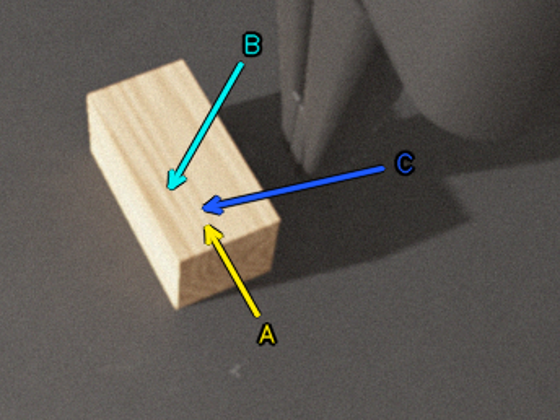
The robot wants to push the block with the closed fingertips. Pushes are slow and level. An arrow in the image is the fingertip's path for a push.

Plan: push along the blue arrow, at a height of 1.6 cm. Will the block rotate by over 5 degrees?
Yes.
